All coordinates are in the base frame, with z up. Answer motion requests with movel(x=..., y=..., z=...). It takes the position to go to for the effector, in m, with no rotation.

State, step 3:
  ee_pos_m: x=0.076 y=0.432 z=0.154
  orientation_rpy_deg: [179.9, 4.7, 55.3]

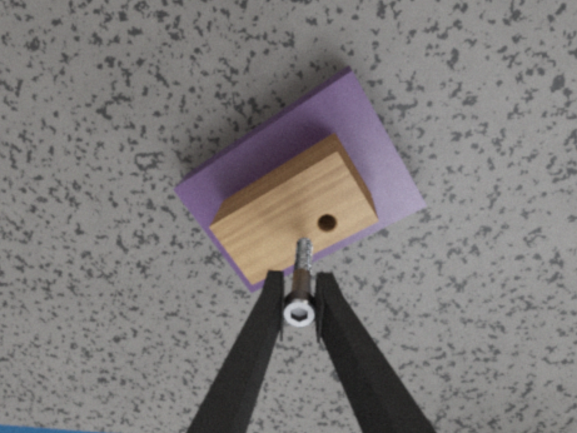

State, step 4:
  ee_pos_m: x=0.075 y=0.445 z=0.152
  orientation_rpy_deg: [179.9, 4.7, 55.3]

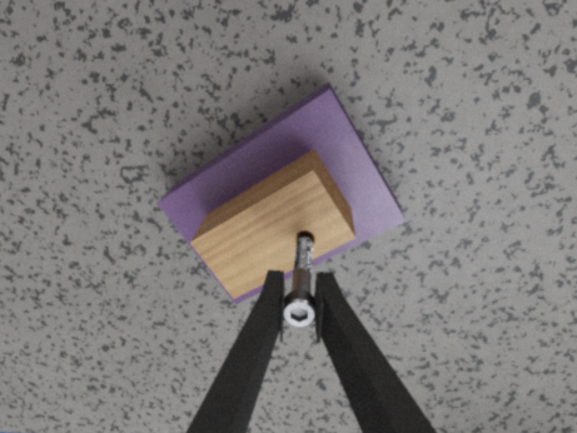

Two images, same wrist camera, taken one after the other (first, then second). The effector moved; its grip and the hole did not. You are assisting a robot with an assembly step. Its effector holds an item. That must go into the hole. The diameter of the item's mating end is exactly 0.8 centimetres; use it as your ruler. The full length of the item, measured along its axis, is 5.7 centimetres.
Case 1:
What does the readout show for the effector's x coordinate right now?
0.075 m

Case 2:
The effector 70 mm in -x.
movel(x=0.005, y=0.445, z=0.152)

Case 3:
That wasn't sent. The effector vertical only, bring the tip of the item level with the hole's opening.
movel(x=0.075, y=0.445, z=0.146)

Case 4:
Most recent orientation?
[179.9, 4.7, 55.3]

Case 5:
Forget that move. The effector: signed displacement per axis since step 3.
x=-0.001 y=0.013 z=-0.002
